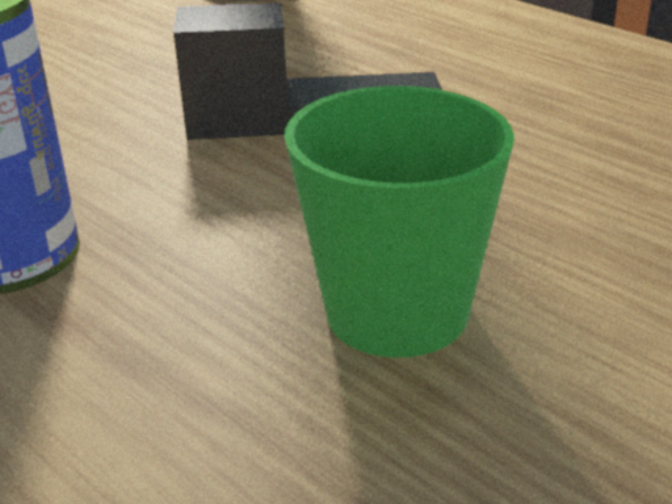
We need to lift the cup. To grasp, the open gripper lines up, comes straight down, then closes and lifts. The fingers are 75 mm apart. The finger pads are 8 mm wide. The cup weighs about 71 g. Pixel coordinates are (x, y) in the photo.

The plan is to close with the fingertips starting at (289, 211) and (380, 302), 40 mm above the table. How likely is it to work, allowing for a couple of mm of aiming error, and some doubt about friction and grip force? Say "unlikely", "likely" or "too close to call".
too close to call
